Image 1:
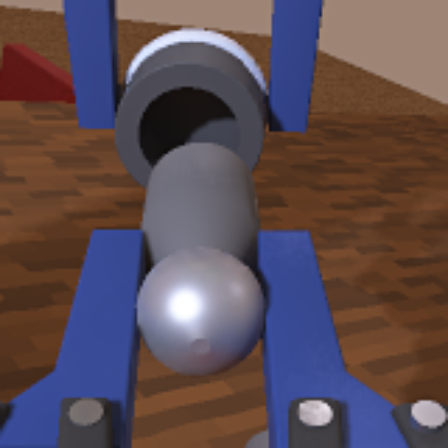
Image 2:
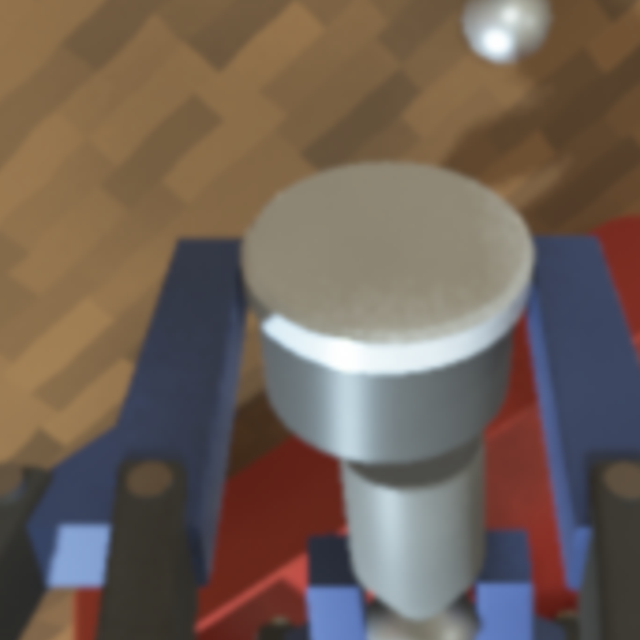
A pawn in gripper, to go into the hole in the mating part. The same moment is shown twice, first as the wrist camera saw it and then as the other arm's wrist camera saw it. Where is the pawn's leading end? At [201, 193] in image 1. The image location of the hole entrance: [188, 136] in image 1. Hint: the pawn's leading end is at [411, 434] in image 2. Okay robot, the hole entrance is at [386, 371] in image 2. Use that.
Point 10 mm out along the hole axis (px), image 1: [185, 152]
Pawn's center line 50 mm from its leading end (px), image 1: [200, 313]
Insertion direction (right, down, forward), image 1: [0.06, -0.49, 0.87]
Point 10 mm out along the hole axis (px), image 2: [386, 419]
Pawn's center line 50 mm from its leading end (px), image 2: [421, 626]
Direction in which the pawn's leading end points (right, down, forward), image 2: [-0.07, -0.79, -0.61]
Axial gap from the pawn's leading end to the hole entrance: 19.2 mm
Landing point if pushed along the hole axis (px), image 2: [413, 346]
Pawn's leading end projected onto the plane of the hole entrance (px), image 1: [205, 157]

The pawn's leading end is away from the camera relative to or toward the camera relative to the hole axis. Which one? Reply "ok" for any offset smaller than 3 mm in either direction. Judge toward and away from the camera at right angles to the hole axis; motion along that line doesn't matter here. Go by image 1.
Away

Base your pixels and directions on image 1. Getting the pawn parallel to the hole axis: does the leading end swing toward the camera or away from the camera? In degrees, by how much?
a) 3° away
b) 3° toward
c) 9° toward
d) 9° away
b

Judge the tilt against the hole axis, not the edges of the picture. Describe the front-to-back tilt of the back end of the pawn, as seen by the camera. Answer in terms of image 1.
Leaning toward the camera

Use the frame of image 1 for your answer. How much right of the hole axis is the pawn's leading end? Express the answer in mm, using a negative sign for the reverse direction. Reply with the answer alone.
4.5

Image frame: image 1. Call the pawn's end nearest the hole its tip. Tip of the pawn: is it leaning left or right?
Left.

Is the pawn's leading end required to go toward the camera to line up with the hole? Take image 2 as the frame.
Yes
